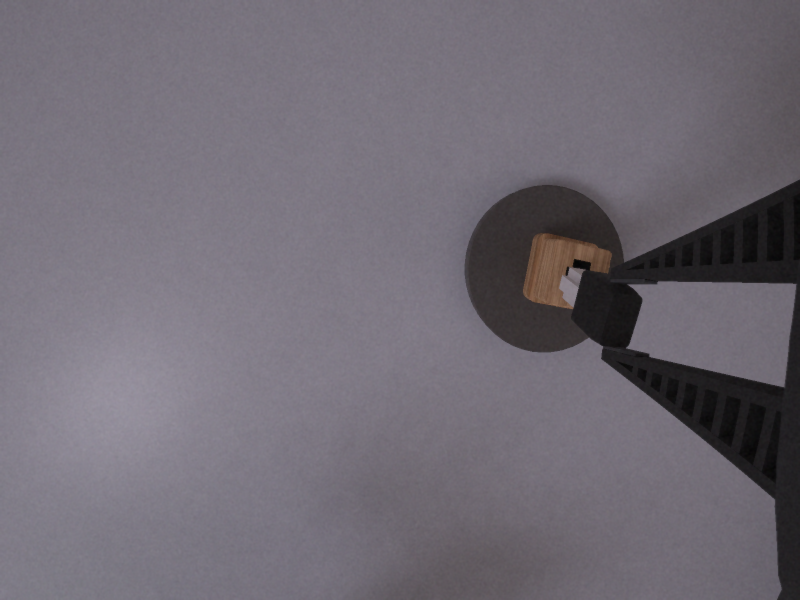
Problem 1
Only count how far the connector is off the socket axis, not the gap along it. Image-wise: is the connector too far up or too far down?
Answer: Too far down

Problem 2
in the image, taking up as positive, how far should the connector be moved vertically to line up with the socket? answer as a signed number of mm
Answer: +2.9 mm

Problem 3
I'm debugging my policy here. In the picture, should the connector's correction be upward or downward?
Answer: Upward

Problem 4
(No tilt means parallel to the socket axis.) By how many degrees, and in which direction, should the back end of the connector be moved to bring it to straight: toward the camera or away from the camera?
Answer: 5°, toward the camera

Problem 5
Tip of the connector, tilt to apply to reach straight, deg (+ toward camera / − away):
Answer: -5°

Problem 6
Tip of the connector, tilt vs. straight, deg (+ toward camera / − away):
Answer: 5°

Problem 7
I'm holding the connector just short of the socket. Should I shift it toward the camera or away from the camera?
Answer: I should shift it away from the camera.

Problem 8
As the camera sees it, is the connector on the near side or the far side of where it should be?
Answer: the near side

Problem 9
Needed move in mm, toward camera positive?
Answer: -2.8 mm

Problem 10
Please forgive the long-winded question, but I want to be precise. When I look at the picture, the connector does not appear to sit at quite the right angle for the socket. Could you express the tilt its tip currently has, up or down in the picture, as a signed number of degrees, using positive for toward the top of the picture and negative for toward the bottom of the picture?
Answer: +9°

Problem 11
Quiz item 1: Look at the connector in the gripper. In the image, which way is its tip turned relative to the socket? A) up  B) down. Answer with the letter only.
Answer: A
